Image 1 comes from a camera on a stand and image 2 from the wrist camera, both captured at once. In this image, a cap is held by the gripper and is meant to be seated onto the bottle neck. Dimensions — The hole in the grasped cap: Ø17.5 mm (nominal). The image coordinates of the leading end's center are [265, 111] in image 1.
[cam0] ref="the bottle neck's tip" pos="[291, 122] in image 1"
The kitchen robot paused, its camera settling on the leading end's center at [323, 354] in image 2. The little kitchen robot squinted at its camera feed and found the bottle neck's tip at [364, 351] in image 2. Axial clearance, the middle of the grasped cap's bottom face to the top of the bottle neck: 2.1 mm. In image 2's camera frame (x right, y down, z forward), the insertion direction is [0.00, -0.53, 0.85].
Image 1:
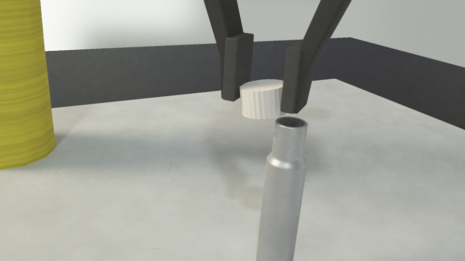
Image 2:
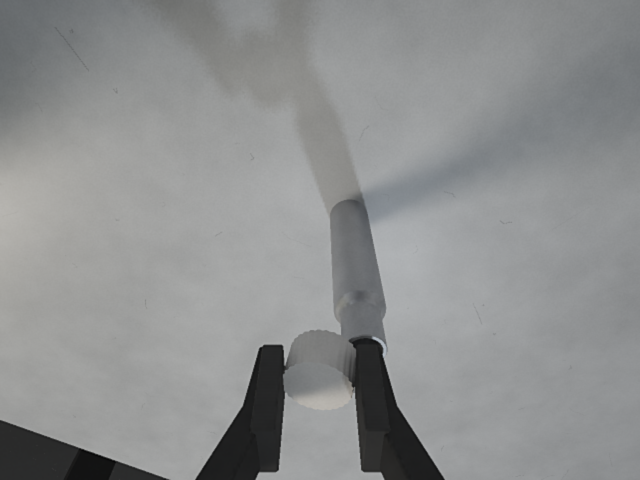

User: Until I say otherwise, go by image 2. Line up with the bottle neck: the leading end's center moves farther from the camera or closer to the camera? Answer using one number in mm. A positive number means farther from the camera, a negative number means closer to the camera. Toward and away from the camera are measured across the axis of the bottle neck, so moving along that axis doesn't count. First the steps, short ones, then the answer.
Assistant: Image 2: leading end at [323, 354], bottle neck at [364, 351]
Image 1: leading end at [265, 111], bottle neck at [291, 122]
Let g be the gap along the axis, d the offset away from image 2's camera, and s the offset to the right in image 2
s ≈ -14.3 mm
In image 2 it looks -0.5 mm out along the axis: 0.73 g + 0.68 d + 0.04 s = -0.5
In image 1 it looks 3.6 mm out along the axis: 0.93 g - 0.35 d - 0.07 s = 3.6
Solving: g = 2.0 mm, d = -2.1 mm
So: 2.1

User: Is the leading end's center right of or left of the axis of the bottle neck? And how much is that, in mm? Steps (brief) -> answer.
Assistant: Leading end at [323, 354], bottle neck at [364, 351]
Gap along the axis ≈ 2.1 mm
Pushed straight on, it lands at [323, 349]
Its miss has a component of 40.9 px left
Scale that way ≈ 2.87 px/mm
Offset = 40.9 / 2.87 = 14.3 mm
So: 14.3 mm left
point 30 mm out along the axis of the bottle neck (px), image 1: [299, 61]
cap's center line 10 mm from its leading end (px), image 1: [263, 92]
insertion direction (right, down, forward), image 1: [-0.06, 0.92, 0.39]
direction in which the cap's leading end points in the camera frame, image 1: [0.10, 0.94, 0.34]
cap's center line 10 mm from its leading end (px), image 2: [318, 377]
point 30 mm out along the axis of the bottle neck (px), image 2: [374, 429]
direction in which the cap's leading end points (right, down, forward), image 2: [0.17, -0.54, 0.83]
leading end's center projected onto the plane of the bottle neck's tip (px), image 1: [264, 115]
